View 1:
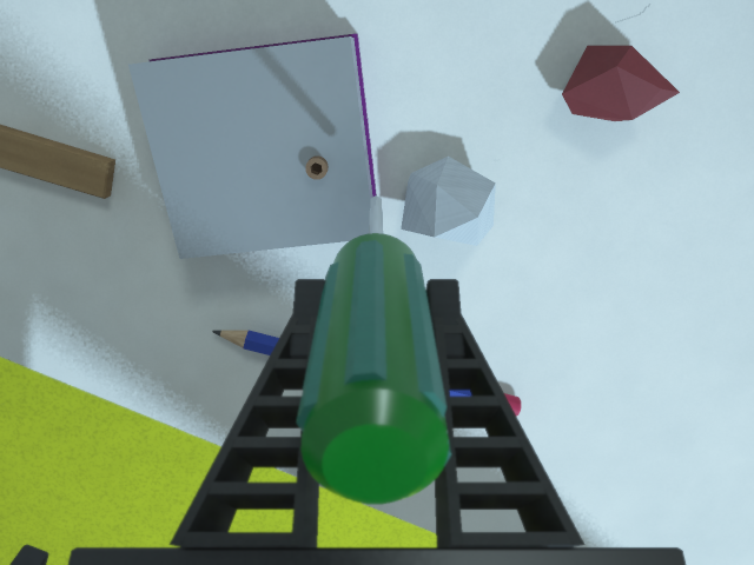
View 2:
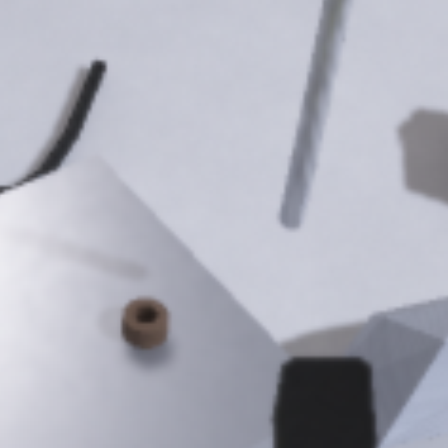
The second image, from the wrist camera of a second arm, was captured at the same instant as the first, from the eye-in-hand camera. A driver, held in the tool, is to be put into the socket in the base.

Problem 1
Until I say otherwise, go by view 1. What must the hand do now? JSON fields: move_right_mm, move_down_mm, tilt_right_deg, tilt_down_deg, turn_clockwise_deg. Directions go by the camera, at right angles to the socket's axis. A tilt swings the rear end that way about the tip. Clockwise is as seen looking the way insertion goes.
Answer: {"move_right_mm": -20.3, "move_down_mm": -6.5, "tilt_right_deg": -1, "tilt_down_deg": -3, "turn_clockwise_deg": -7}

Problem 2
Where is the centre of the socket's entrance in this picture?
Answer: [316, 168]

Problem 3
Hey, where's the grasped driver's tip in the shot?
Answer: [376, 201]

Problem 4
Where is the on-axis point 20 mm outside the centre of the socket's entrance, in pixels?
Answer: [308, 181]

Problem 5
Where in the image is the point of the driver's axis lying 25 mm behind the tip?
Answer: [376, 228]

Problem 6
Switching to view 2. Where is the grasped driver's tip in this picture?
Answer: [290, 222]

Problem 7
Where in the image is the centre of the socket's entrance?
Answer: [145, 314]

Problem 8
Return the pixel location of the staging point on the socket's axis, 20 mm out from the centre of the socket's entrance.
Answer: [151, 222]

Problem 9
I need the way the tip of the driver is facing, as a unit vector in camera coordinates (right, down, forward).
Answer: [-0.07, 0.62, 0.78]

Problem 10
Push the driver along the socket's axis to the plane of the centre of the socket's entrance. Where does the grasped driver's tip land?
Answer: [278, 301]

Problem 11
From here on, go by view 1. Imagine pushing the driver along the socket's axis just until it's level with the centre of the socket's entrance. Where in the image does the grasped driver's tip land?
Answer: [376, 188]

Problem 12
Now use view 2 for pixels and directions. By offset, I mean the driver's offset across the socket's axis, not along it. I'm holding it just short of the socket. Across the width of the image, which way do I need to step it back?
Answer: To the left.

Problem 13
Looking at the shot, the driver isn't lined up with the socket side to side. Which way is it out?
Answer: Right
